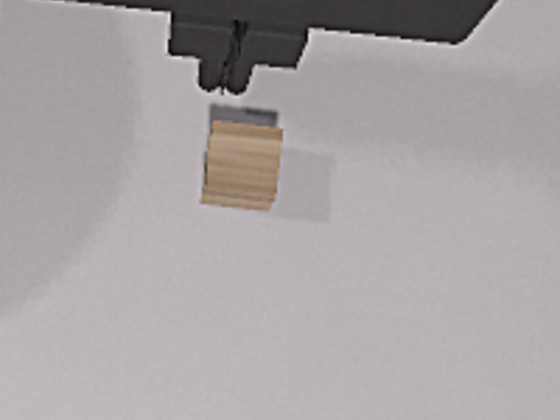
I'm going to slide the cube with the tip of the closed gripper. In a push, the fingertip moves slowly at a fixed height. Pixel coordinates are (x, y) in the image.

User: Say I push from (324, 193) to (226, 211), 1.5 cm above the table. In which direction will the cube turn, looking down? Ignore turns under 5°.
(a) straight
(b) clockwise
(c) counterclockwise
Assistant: b
